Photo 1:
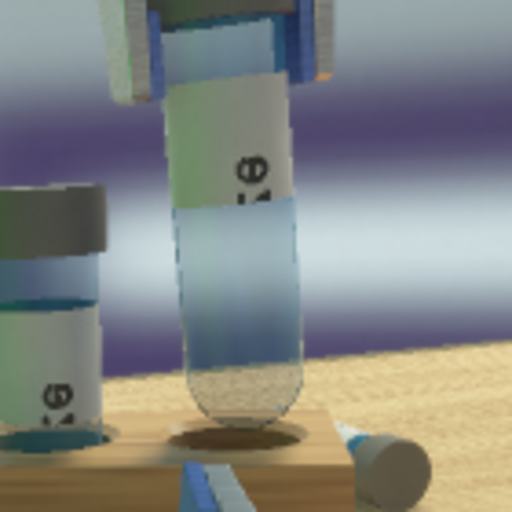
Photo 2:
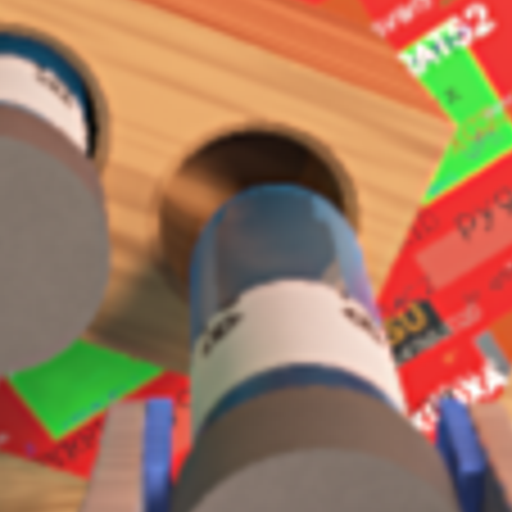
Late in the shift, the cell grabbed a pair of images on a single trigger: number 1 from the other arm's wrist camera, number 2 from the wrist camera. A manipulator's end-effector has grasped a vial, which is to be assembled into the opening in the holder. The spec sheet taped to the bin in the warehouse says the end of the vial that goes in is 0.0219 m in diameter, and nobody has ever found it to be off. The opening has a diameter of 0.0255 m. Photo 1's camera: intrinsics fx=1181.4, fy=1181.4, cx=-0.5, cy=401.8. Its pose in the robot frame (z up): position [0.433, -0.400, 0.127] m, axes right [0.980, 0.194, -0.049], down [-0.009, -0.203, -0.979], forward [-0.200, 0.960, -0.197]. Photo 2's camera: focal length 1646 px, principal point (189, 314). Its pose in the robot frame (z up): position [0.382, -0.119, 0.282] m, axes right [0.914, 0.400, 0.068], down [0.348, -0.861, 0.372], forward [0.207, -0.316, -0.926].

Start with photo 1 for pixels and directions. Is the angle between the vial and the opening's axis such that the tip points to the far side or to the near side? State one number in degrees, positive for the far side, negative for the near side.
2

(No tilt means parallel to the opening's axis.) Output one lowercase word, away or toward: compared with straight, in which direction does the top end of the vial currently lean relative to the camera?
toward

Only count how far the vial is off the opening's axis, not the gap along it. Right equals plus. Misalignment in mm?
3.1 mm

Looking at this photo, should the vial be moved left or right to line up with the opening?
It should be moved left.

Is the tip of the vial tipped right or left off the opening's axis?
right

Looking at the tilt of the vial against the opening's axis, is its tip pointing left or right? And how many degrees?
3° right

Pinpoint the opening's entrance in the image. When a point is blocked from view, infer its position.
(232, 433)

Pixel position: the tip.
(248, 426)

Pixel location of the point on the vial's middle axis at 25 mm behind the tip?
(239, 296)

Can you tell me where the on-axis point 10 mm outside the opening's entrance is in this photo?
(231, 382)

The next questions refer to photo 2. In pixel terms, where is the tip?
(273, 243)

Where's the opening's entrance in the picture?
(253, 225)

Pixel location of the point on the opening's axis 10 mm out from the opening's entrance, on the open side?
(261, 250)

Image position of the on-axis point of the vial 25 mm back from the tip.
(282, 313)

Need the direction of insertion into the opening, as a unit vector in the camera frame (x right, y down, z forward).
[-0.07, -0.37, 0.93]

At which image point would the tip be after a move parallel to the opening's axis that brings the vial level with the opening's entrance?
(271, 239)

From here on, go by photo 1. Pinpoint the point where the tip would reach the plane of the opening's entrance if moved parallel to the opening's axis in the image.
(248, 434)

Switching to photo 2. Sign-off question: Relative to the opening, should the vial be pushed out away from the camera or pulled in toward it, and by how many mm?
In toward the camera, 2.8 mm

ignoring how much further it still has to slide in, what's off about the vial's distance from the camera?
it's too far
